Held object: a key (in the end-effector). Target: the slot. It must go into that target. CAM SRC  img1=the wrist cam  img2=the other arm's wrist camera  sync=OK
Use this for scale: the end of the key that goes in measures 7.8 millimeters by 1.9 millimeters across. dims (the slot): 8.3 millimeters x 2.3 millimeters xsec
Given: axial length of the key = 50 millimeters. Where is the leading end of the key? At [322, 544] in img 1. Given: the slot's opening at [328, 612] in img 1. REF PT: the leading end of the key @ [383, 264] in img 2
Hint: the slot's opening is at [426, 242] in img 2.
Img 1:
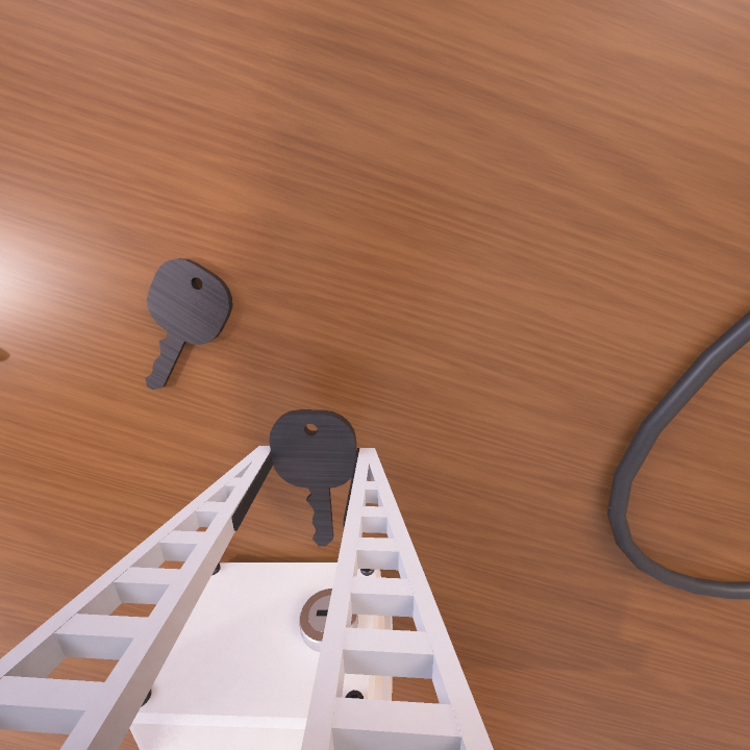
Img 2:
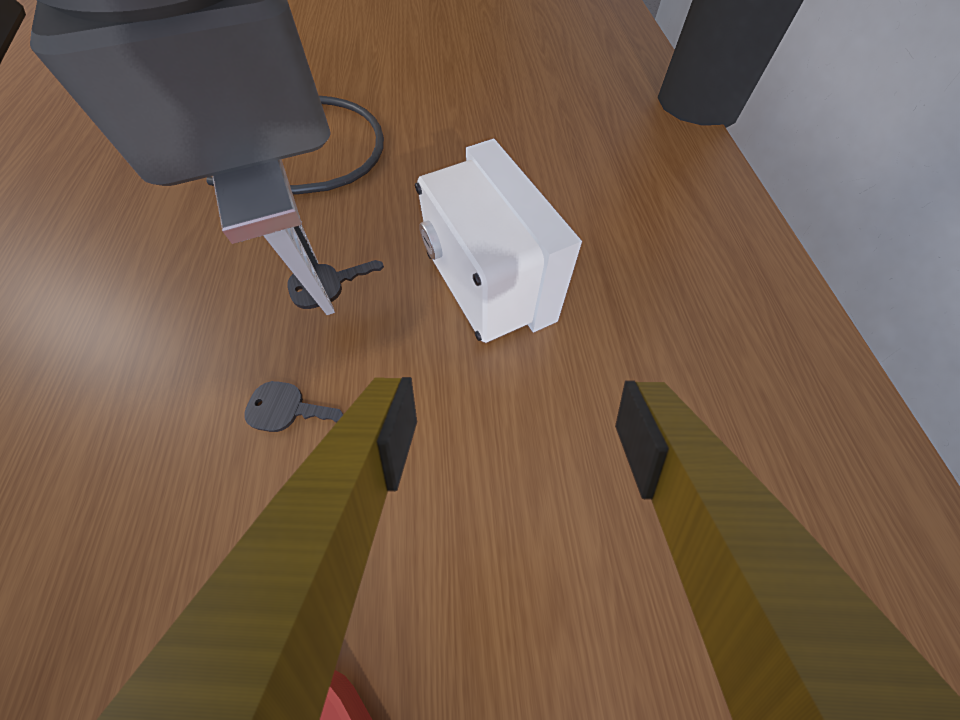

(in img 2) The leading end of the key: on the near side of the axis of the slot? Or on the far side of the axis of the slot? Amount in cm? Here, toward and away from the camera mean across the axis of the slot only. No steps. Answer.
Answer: Far side, 0.35 cm
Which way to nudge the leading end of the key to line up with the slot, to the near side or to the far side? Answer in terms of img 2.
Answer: Near side
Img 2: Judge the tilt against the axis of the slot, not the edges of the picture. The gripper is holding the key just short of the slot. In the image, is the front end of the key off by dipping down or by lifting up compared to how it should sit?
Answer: down
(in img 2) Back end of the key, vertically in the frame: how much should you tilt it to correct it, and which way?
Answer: 3°, down
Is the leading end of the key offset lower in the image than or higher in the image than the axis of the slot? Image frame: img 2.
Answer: Lower
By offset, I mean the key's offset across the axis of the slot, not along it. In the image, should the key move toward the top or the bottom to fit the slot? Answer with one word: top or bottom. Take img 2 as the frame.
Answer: top
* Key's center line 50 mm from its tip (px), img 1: [310, 413]
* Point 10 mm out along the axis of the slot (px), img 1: [324, 592]
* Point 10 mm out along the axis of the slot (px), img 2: [409, 248]
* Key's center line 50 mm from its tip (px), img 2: [290, 293]
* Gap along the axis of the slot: 2.65 cm
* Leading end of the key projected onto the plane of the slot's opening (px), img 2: [427, 247]
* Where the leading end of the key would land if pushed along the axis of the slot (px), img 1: [331, 601]
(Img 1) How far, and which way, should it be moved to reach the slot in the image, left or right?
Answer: 1.6 mm left
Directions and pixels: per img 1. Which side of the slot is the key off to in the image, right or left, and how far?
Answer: Right, 1.6 mm
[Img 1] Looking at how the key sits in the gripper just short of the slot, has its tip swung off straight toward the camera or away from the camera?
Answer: Its tip has swung 2° away from the camera.
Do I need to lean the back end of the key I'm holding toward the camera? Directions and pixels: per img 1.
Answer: No.
